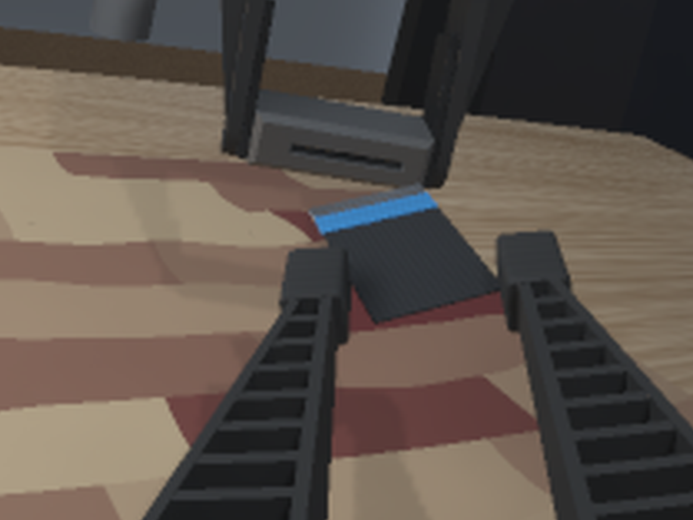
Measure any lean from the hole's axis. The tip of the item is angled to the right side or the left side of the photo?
It is angled to the left side.
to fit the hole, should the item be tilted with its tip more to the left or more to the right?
right
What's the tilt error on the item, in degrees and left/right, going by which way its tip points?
9.8° left
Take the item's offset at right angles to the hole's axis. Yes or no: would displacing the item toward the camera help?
Yes
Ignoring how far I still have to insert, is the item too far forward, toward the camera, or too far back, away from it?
It's too far back.
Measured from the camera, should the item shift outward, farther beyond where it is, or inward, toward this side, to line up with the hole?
Inward
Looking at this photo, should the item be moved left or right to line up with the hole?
It should be moved left.
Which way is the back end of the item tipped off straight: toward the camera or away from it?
The back end is tipped away from the camera.
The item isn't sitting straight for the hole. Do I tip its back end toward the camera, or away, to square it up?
Toward
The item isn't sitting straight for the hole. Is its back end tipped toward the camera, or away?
Away
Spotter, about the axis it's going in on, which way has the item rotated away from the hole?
Counterclockwise
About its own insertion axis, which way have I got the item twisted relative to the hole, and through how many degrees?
Counterclockwise, through 18.4 degrees.
